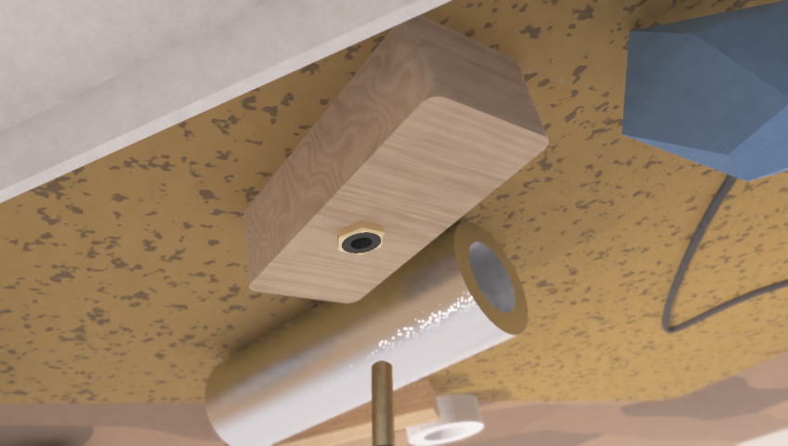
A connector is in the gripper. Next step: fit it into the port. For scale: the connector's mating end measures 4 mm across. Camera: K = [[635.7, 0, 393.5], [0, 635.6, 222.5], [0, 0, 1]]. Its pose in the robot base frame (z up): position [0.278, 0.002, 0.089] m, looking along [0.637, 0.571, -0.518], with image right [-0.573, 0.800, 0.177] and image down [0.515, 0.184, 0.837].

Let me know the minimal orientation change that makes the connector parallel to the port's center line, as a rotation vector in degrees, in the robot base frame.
[-15, 7, 0]
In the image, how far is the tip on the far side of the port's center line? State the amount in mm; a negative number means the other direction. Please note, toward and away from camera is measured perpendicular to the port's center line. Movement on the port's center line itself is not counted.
0.3
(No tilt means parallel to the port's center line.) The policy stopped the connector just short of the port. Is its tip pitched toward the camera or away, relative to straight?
Its tip is pitched away from the camera.
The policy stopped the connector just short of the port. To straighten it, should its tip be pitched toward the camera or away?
Its tip should be pitched toward the camera.
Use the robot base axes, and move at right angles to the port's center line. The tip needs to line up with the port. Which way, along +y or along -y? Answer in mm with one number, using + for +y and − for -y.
0.0
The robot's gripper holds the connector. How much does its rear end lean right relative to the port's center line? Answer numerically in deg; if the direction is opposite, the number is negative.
-7
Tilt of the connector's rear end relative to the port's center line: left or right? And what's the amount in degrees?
left, 7 degrees
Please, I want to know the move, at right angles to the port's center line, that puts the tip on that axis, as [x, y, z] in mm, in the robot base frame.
[-0.3, 0.0, 0.0]
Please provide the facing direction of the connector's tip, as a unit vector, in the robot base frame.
[0.13, 0.26, -0.96]
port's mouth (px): (361, 243)
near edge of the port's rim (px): (360, 237)
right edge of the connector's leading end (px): (389, 364)
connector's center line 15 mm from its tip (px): (383, 438)
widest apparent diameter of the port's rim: 22 px
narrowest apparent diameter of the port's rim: 11 px
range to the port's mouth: 13.4 cm
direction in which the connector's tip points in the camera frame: [-0.03, -0.69, 0.73]
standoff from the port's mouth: 26.8 mm
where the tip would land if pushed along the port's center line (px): (360, 243)
